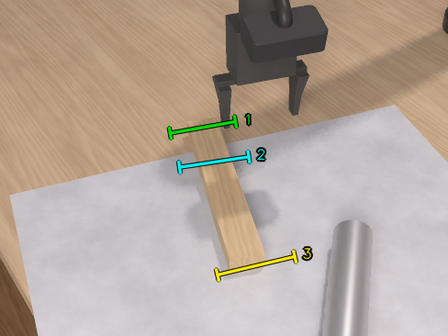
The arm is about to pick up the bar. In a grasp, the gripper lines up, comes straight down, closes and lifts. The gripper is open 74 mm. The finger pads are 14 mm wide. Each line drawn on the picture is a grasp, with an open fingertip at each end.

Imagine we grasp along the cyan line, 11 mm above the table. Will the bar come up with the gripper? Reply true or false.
true
